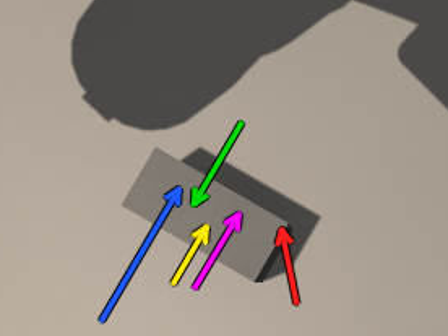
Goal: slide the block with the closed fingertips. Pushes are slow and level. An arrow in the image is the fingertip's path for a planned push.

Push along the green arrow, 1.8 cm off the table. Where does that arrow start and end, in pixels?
From [241, 123] to [194, 204]

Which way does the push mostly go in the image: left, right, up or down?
down

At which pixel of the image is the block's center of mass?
[212, 218]

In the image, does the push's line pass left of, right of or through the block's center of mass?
Left of it

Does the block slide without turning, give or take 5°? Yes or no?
No
